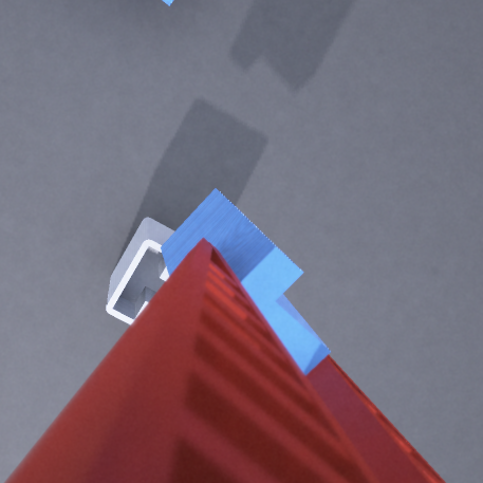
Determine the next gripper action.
Tilt the gripped part's rear end 3 degrees left, pivoting on its tip. Turn it 13 degrees counterclockwise, as seen from its rear end. Shift the gripped part 17.5 mm left and 13.3 mm away from the camera. Then push it straight in.
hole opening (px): (163, 295)
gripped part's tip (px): (216, 243)
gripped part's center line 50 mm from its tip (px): (262, 313)
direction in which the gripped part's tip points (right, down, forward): [-0.05, -0.31, 0.95]
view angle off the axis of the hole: 20 degrees
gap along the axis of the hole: 7.6 mm
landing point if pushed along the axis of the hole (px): (212, 236)
